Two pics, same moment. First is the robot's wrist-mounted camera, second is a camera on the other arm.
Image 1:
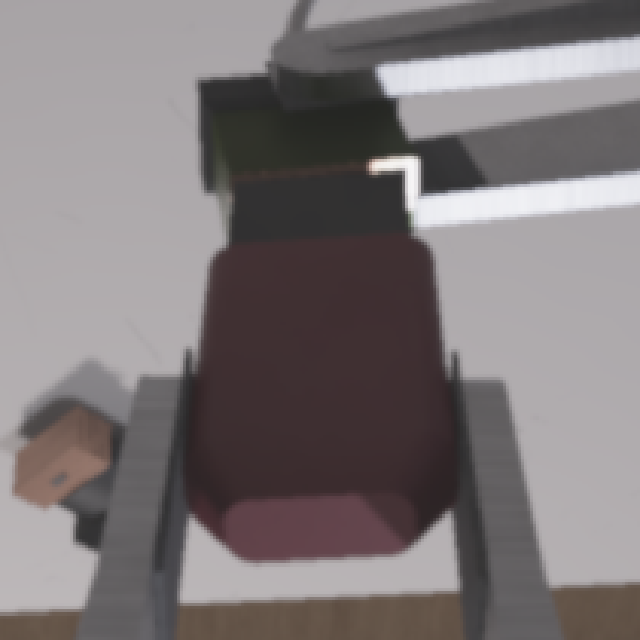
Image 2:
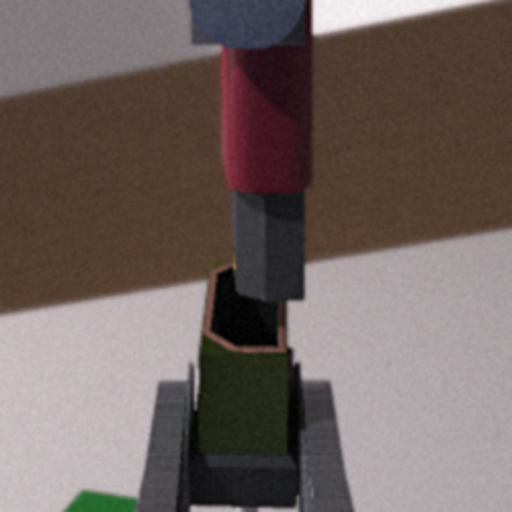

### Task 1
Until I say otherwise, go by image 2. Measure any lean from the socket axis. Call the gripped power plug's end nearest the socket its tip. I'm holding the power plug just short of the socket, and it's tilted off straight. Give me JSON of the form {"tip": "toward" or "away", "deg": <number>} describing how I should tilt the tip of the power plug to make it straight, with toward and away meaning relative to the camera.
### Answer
{"tip": "away", "deg": 10}
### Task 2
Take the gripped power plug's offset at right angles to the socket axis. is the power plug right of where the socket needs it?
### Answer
yes
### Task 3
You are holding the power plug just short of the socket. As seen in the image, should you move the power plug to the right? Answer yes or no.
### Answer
No
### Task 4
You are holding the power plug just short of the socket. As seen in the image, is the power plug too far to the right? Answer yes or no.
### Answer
Yes
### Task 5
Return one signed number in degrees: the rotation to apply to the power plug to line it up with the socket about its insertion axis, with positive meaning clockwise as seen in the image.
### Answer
5
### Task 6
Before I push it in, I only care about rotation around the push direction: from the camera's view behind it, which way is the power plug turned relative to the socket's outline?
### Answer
Counterclockwise
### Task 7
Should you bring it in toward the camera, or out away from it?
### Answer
In toward the camera
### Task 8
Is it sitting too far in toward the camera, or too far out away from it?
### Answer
Too far out away from it
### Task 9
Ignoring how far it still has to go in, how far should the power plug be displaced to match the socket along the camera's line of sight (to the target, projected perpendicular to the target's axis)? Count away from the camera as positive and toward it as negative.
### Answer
-1 mm
